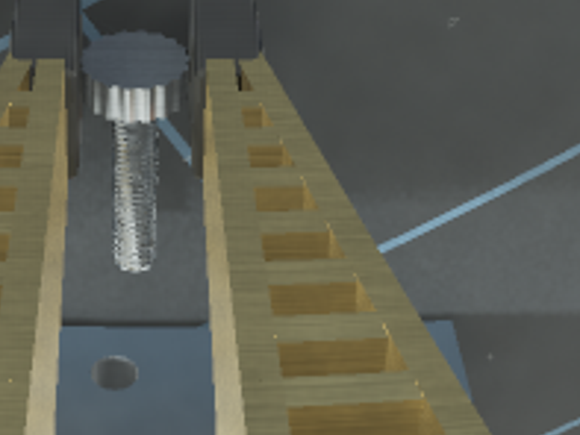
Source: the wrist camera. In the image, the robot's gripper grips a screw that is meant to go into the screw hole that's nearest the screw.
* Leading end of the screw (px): (134, 259)
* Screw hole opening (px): (114, 372)
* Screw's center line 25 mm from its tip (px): (134, 89)
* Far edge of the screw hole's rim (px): (115, 355)
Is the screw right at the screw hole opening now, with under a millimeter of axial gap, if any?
No
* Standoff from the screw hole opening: 20.2 mm
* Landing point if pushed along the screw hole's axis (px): (131, 369)
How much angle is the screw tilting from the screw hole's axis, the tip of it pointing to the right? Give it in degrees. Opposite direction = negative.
1
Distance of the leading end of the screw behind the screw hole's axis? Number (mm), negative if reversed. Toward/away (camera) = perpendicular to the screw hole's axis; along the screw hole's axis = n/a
0.7
